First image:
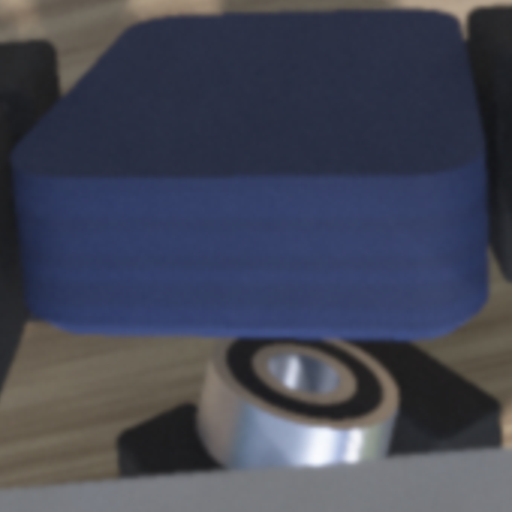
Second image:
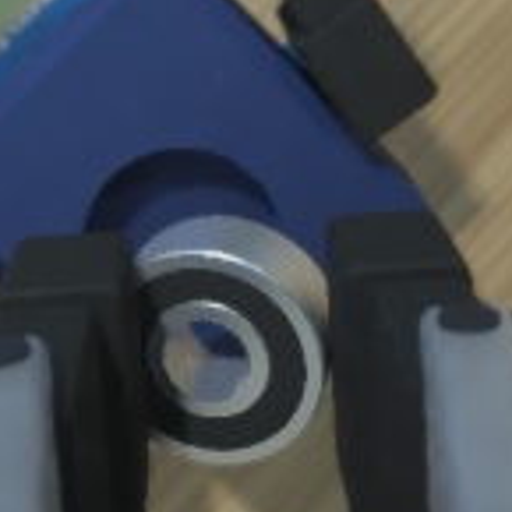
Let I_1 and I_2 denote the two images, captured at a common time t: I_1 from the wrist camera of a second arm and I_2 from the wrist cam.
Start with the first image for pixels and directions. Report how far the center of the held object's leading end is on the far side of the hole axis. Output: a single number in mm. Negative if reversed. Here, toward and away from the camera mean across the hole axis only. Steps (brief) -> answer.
The first image: leading end at (304, 372), hole at (257, 204)
The second image: leading end at (228, 320), hole at (182, 246)
Let g be the gap along the axis, d the offset away from the first image's camera, and s the offset to the right in the first image
s ≈ 4.2 mm
In the first image it looks 19.6 mm out along the axis: 0.91 g - 0.42 d + 0.01 s = 19.6
In the second image it looks 7.3 mm out along the axis: 0.34 g + 0.73 d - 0.59 s = 7.3
Solving: g = 22.8 mm, d = 2.8 mm
=> +2.8

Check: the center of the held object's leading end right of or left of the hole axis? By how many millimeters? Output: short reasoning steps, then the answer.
Leading end at (304, 372), hole at (257, 204)
Gap along the axis ≈ 22.9 mm
Pushed straight in, it lands at (293, 191)
Its miss has a component of 36.4 px right
Scale that way ≈ 8.67 px/mm
Offset = 36.4 / 8.67 = 4.2 mm
=> 4.2 mm right

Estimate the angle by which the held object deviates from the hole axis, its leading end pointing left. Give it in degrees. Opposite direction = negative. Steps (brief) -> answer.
Leading end at (304, 372)
10 mm back along its center line: (286, 452)
If it were straight, that would be at (309, 449)
The difference has a component of 22.7 px left
At about 8.3 px/mm, that's 22.7 / 8.3 = 2.7 mm
Its rear end leans asin(2.7 / 10) = 16° that way, so its leading end points right
=> -16

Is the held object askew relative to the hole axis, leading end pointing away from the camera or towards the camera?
away
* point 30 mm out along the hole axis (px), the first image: (273, 445)
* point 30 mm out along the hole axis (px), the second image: (178, 352)
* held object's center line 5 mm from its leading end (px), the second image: (216, 344)
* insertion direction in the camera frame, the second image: [-0.04, -0.18, 0.98]
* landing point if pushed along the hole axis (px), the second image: (224, 243)

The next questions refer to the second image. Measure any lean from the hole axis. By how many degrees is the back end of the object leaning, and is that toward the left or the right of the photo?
16°, toward the left.

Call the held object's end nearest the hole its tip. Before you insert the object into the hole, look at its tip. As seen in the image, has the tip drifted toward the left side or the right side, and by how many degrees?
The right side, 16 degrees
